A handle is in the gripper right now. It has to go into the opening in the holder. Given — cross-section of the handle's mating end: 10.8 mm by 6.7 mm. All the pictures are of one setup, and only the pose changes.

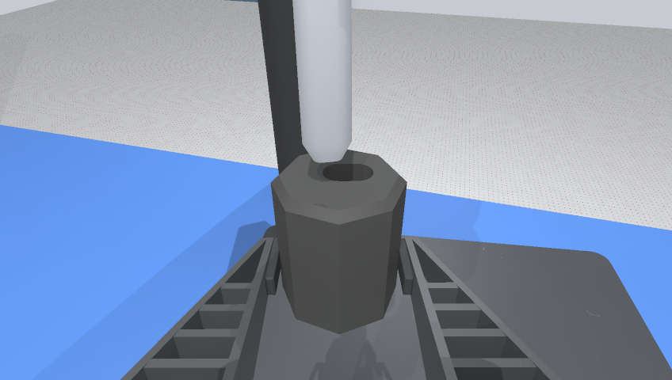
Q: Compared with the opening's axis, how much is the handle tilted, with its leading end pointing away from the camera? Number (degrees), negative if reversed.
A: -5
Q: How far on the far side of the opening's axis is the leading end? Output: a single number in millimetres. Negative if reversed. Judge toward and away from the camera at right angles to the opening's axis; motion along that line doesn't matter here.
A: -5.1
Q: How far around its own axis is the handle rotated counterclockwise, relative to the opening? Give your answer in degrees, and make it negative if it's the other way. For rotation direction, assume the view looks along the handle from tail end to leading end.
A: 11
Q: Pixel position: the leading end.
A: (327, 158)
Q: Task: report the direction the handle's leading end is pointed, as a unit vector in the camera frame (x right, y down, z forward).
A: [0.02, 0.88, 0.48]

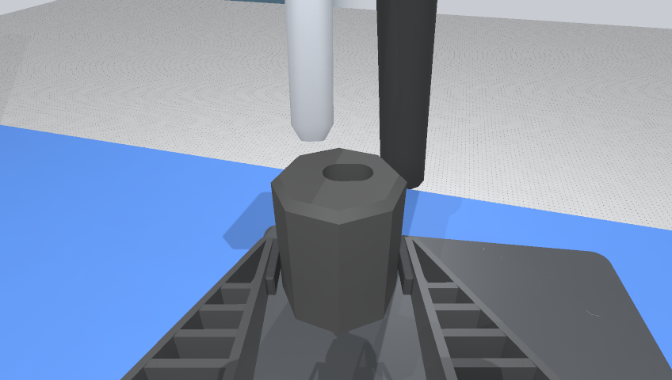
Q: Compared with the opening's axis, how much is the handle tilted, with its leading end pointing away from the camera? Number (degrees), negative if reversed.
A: -10
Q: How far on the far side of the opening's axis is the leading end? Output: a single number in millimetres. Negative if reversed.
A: 10.8
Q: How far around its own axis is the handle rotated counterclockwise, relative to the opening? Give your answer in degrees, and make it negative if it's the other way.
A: 1
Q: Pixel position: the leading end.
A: (312, 139)
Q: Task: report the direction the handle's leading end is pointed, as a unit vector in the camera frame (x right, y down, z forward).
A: [0.01, 0.92, 0.39]

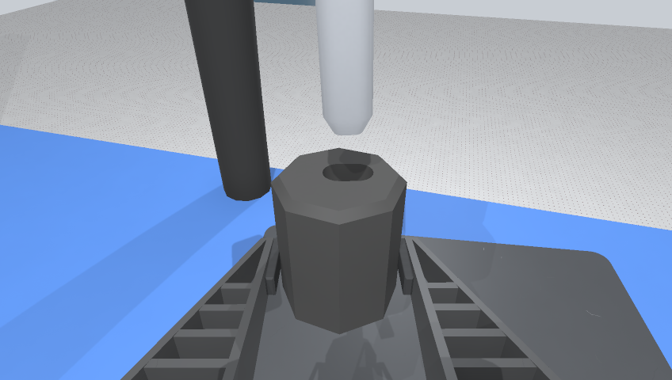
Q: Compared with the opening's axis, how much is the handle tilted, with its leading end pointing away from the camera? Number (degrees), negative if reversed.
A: 1
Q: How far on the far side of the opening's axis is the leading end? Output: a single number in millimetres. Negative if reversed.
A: -1.6
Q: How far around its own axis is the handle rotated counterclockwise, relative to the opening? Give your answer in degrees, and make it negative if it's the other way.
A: 0
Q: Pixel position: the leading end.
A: (348, 131)
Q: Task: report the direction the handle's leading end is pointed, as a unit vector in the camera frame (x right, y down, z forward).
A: [0.04, 0.83, 0.56]

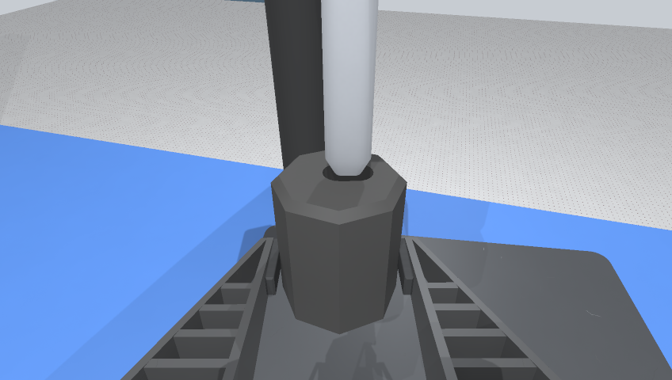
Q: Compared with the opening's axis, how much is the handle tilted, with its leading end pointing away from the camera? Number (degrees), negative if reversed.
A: 0
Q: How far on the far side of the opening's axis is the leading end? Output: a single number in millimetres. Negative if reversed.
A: 0.0
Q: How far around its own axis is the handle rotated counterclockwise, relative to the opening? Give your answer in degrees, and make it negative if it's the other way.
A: 0
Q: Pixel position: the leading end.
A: (347, 171)
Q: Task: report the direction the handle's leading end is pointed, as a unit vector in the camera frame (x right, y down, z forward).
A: [0.01, 0.84, 0.55]

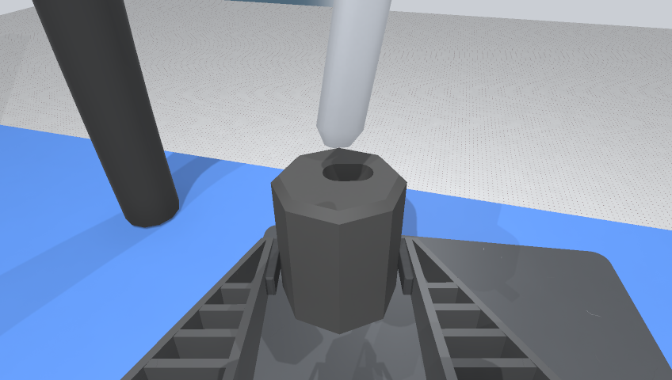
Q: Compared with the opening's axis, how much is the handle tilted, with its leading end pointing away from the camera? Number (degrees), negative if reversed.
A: 1
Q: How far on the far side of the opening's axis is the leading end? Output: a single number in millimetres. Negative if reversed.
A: -1.6
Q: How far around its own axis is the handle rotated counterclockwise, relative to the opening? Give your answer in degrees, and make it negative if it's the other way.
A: 22
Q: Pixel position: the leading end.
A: (337, 143)
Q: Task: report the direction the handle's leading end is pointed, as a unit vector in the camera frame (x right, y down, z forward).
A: [-0.16, 0.81, 0.56]

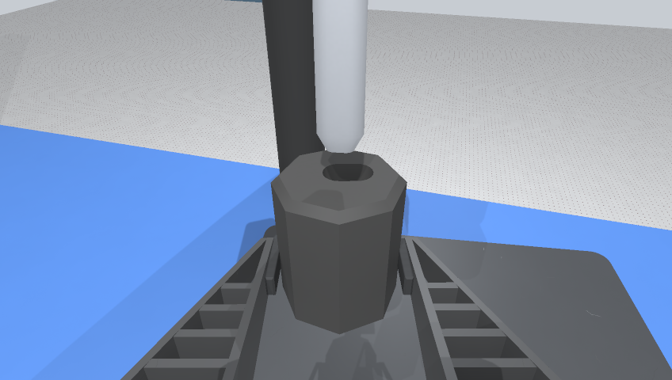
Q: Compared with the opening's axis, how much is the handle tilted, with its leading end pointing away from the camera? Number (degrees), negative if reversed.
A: -4
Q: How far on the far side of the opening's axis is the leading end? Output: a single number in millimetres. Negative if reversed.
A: -0.2
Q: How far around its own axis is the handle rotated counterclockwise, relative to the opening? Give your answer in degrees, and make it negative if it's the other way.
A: -8
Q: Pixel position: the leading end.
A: (340, 149)
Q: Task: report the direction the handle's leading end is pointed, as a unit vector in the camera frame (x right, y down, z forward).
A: [0.01, 0.88, 0.48]

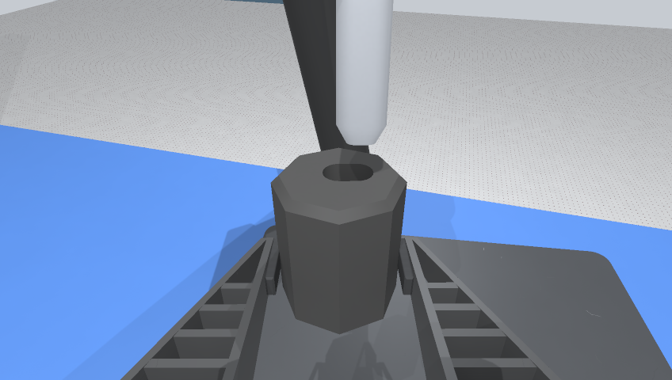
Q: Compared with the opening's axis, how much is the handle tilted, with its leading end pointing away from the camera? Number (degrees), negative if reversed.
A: -8
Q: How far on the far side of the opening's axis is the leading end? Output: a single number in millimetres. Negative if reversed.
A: -3.9
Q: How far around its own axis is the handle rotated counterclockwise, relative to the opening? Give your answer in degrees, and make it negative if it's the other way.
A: 1
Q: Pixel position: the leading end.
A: (360, 142)
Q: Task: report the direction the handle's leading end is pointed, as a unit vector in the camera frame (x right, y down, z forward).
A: [0.00, 0.90, 0.43]

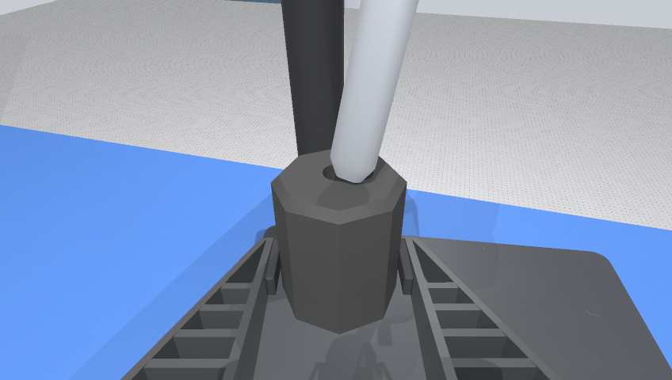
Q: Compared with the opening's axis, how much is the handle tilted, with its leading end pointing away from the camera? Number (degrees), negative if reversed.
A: -6
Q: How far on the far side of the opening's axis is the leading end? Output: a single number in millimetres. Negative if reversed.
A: -3.6
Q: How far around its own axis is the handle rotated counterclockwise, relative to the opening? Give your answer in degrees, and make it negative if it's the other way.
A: -24
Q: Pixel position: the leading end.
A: (349, 177)
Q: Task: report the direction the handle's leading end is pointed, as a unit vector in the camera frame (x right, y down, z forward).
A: [-0.19, 0.87, 0.46]
